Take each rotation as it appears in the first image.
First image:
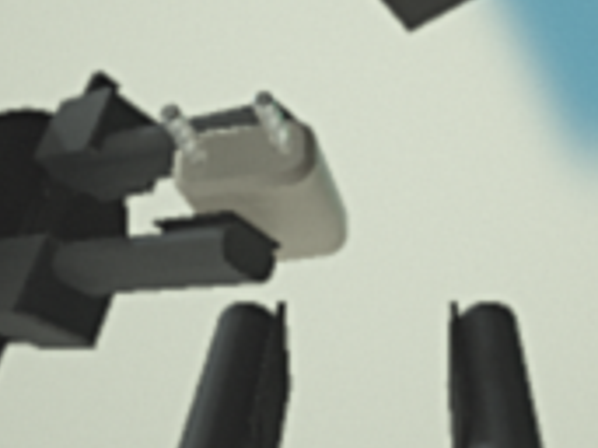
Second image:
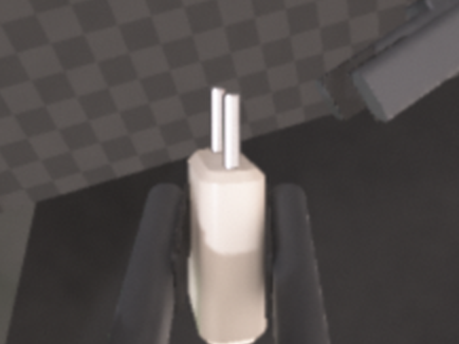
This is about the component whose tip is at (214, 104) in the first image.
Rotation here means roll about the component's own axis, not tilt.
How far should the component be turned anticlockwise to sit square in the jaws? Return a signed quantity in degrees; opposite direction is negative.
-14
